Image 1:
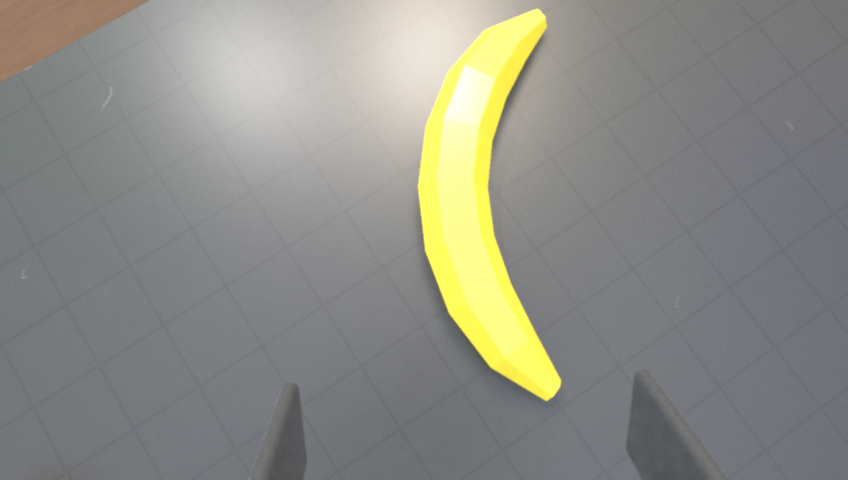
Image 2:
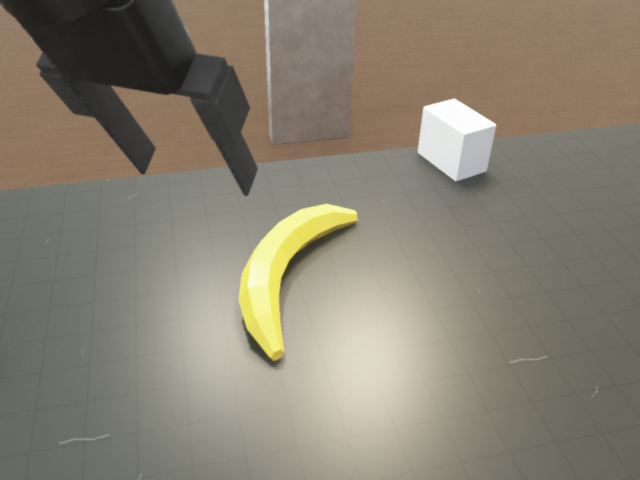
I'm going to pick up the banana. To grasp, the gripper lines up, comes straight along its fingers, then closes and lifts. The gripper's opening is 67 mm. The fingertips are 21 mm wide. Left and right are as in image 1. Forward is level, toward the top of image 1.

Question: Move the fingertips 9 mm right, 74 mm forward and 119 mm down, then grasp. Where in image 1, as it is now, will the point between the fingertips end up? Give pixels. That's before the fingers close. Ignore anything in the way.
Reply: (461, 206)

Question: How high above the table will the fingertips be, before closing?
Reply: 29 mm

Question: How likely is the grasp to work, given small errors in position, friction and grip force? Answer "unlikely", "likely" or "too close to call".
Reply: too close to call

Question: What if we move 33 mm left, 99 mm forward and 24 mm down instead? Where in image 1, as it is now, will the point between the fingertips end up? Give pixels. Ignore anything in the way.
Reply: (337, 39)

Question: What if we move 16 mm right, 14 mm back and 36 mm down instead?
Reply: (518, 454)

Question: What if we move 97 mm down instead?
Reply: (444, 384)

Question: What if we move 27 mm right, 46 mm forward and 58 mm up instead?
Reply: (730, 75)

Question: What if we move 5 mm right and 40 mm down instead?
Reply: (473, 398)

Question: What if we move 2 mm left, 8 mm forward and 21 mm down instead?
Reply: (448, 370)

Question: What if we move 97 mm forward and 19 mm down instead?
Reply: (454, 34)
